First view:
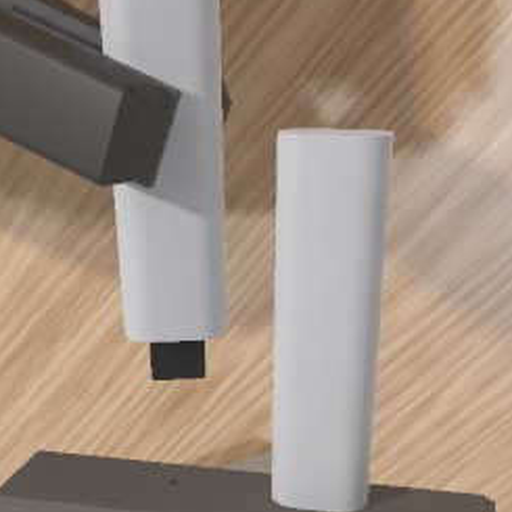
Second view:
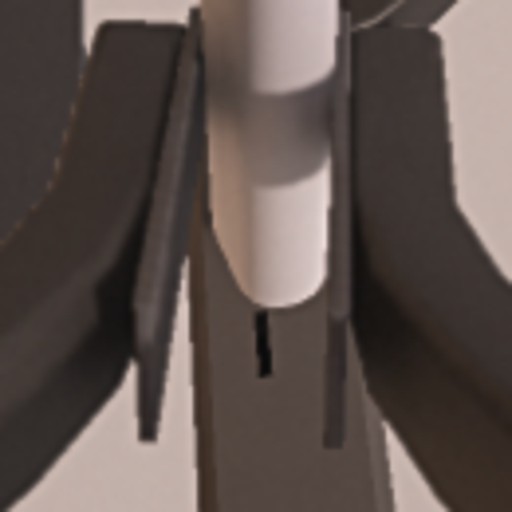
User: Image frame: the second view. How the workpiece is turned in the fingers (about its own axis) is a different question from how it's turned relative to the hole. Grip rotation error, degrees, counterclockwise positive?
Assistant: +26°
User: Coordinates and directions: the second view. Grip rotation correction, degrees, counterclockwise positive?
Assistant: -26°
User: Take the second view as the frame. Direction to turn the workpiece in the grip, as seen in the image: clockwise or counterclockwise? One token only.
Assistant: clockwise
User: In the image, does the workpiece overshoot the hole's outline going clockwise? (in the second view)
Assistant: No.
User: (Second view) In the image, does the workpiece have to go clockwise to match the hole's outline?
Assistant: Yes.
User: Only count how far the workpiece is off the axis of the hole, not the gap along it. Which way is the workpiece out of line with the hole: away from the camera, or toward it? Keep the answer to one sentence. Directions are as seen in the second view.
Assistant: It is out of line toward the camera.
